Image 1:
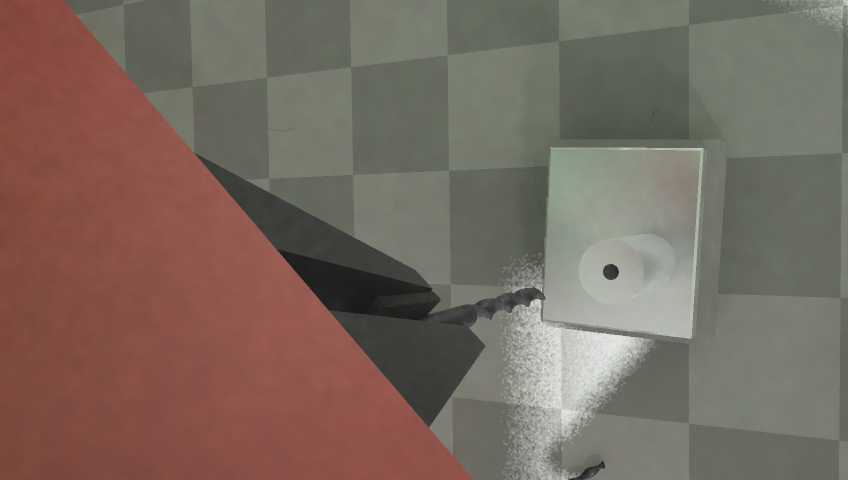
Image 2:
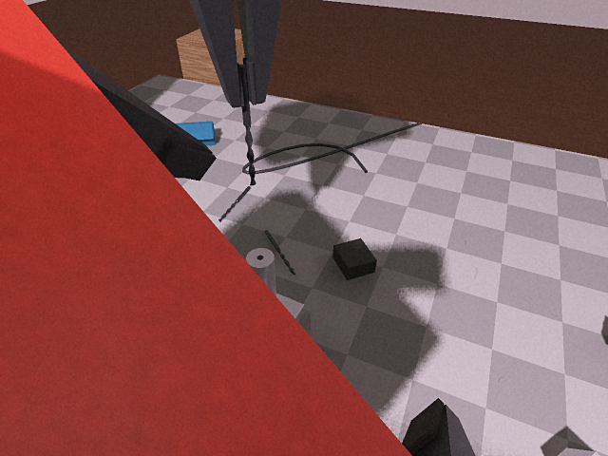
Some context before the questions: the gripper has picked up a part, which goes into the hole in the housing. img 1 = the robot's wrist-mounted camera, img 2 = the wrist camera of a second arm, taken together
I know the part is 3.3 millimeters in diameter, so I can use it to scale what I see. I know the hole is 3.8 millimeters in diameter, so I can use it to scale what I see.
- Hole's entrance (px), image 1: [610, 271]
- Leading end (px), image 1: [538, 294]
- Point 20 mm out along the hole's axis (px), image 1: [587, 279]
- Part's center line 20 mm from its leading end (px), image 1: [495, 306]
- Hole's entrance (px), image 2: [260, 257]
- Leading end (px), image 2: [252, 184]
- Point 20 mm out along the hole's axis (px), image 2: [257, 230]
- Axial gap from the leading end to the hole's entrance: 49.9 mm
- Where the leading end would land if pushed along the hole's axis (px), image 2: [259, 258]
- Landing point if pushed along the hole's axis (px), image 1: [607, 272]

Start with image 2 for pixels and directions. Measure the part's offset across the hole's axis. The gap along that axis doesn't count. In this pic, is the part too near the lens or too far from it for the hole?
Too near

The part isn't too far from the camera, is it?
No, it isn't.

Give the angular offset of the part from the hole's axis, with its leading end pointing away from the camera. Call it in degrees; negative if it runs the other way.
0.0

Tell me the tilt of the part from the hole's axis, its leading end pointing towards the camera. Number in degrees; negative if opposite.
0.0

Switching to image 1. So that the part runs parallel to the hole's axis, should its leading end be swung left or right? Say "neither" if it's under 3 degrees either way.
neither
